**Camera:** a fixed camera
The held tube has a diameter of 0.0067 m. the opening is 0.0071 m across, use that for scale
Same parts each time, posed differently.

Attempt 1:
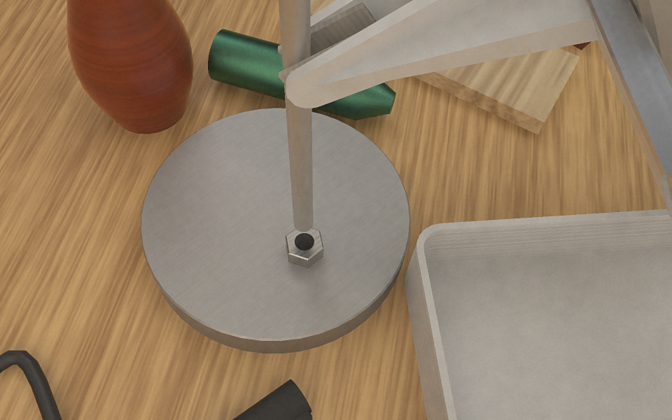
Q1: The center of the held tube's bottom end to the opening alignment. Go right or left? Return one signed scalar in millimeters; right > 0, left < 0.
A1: +0.3
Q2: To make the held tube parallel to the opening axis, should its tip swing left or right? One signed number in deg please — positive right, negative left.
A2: -1
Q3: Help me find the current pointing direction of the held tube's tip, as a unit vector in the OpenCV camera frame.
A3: [-0.03, 0.52, 0.85]

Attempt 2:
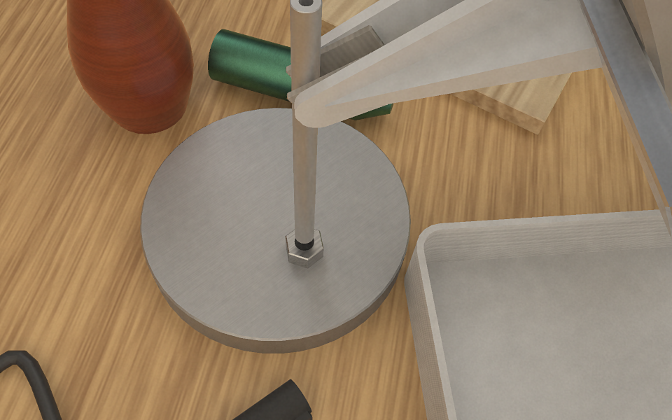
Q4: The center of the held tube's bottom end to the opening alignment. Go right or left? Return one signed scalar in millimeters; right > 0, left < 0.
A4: 0.0
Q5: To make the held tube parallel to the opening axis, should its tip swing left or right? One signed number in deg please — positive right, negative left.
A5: 0
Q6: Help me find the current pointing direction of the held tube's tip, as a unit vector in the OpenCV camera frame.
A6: [-0.05, 0.51, 0.86]

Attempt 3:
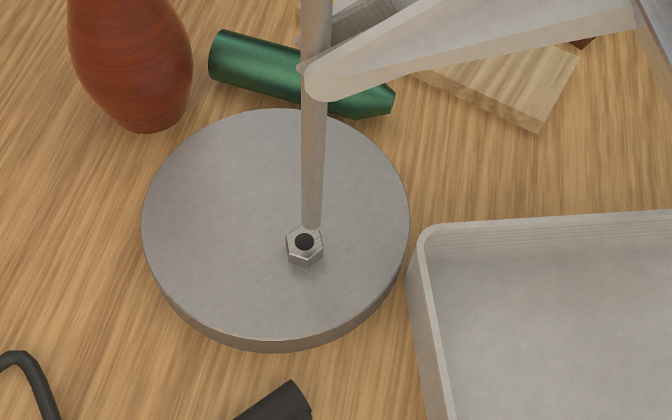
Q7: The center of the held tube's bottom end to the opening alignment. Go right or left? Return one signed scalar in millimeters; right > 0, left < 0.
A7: -2.2
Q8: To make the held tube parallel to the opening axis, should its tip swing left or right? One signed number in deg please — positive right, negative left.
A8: 0
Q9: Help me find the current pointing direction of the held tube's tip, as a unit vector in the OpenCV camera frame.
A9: [-0.05, 0.51, 0.86]

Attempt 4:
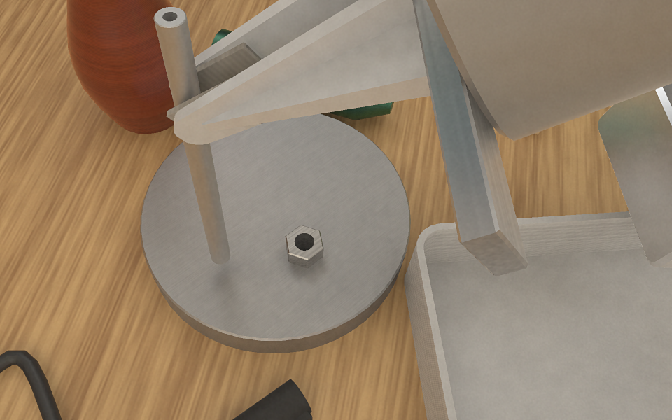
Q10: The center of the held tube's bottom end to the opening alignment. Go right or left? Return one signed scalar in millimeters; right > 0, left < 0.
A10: +29.6
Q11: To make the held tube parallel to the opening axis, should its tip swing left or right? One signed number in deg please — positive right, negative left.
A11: +1
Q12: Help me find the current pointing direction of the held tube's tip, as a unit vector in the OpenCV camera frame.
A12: [-0.05, 0.56, 0.83]

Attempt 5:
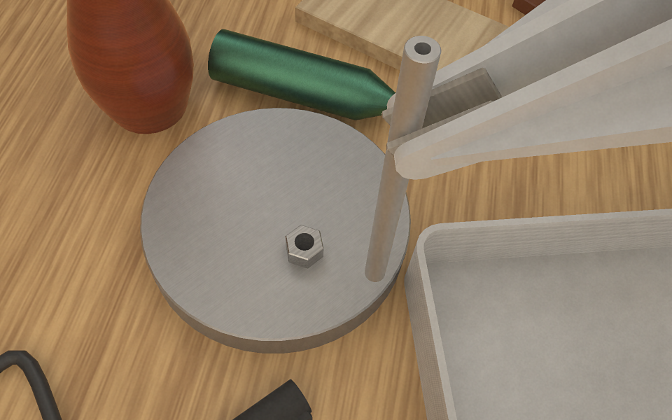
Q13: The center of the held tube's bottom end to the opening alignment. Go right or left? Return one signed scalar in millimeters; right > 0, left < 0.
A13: -25.1
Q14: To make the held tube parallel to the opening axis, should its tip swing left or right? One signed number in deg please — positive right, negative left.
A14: -1
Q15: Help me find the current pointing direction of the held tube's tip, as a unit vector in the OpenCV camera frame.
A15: [-0.03, 0.49, 0.87]

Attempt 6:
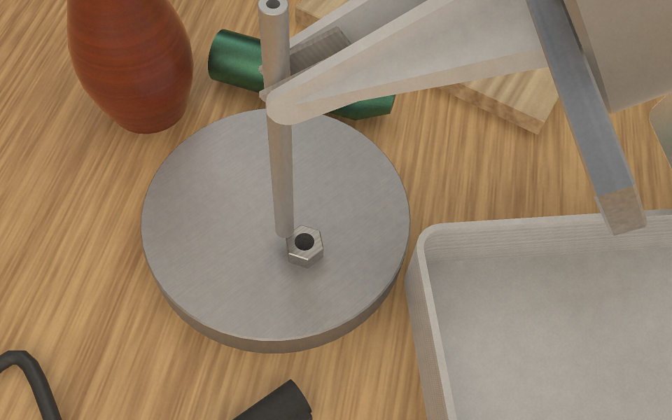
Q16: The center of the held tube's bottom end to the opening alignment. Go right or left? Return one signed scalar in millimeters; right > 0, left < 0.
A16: +6.9
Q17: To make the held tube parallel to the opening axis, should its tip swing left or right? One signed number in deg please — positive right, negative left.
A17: 0
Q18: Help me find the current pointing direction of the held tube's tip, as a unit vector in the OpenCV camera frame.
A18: [-0.05, 0.51, 0.86]
